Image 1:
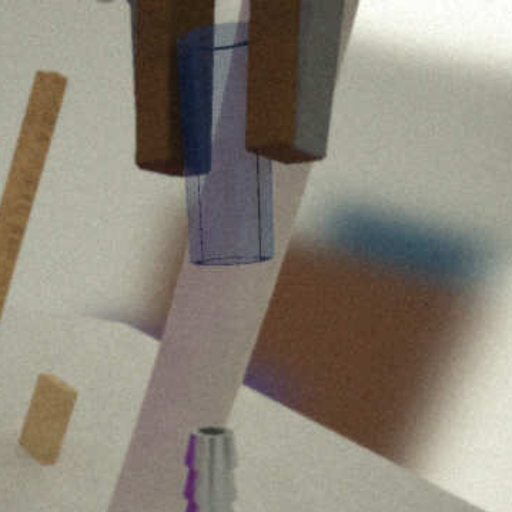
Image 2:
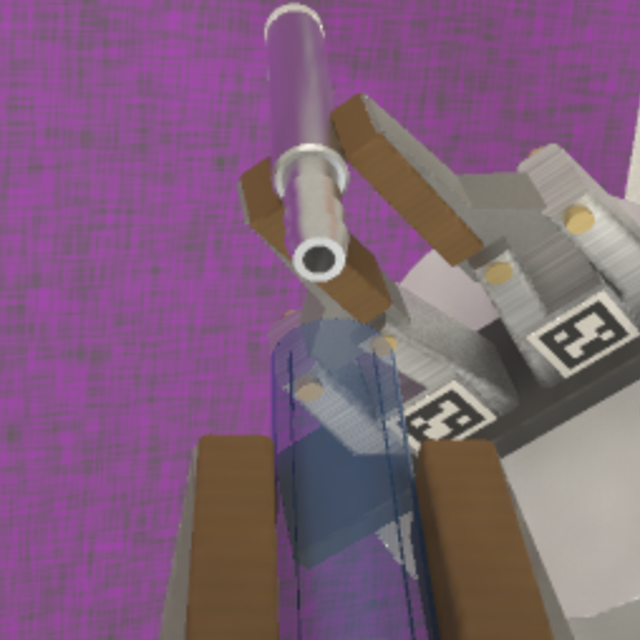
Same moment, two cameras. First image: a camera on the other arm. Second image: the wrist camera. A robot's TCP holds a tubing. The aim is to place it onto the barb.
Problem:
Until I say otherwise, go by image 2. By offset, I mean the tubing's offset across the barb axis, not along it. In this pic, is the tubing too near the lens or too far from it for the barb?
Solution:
Too near
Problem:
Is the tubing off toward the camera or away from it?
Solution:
toward
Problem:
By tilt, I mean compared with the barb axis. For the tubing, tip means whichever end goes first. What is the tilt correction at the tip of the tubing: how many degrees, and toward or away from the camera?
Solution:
8° away from the camera
